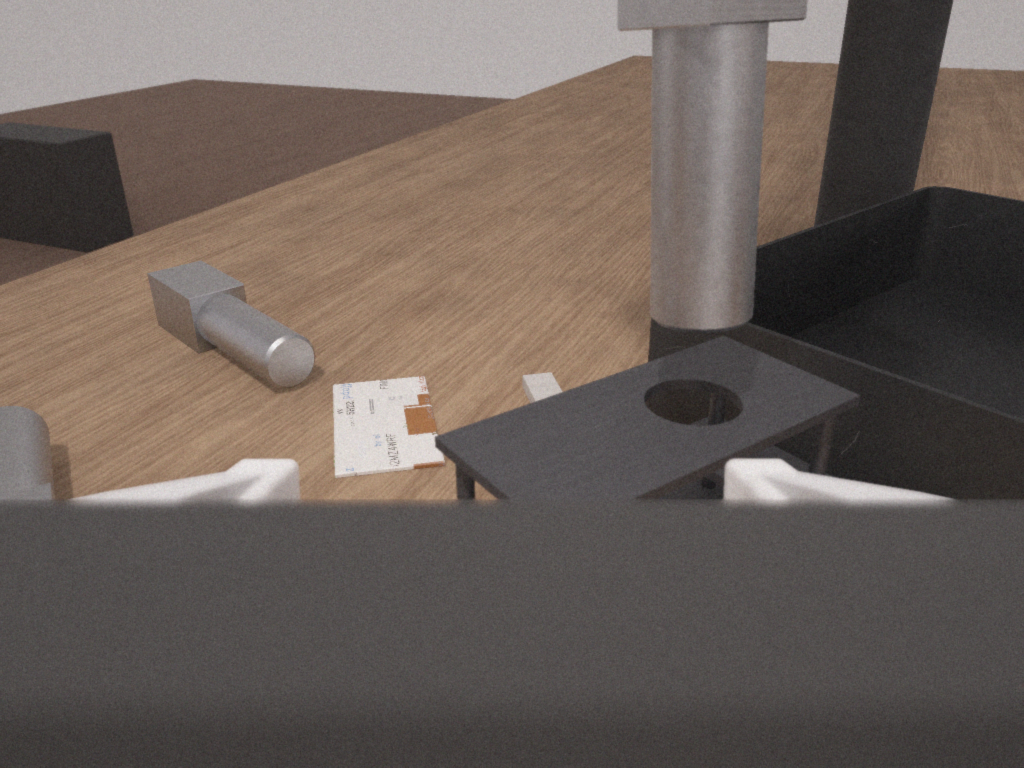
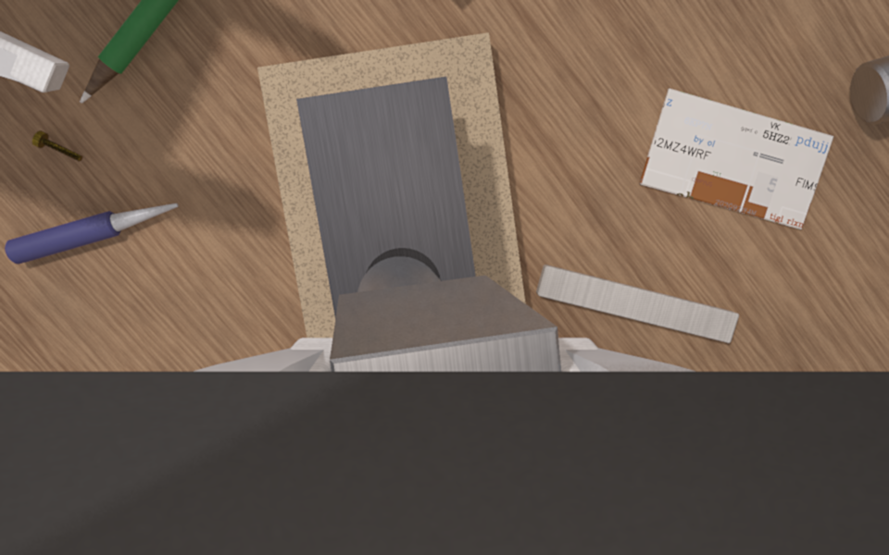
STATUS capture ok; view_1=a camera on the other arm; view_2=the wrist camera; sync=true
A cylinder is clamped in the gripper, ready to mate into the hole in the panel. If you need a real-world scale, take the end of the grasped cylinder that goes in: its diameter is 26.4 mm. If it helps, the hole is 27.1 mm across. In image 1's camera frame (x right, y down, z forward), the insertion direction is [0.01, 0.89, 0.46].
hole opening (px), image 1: [693, 401]
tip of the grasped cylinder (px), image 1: [700, 318]
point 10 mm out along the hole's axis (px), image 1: [696, 369]
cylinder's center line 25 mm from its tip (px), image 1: [703, 224]
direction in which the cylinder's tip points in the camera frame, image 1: [0.05, 0.92, 0.38]
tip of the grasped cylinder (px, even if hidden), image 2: [399, 298]
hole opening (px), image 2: [402, 286]
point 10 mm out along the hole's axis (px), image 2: [401, 291]
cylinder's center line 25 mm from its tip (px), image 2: [405, 313]
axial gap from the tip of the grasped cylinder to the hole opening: 25 mm
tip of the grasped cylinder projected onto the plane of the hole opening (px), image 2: [402, 285]
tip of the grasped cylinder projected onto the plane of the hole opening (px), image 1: [692, 401]
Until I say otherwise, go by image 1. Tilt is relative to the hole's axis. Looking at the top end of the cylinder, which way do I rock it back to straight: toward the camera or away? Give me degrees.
Toward the camera, 4°
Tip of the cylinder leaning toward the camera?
Yes
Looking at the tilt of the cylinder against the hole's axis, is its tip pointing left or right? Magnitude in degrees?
4° right
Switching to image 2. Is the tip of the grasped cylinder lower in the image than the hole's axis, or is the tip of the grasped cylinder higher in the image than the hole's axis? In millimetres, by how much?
0 mm
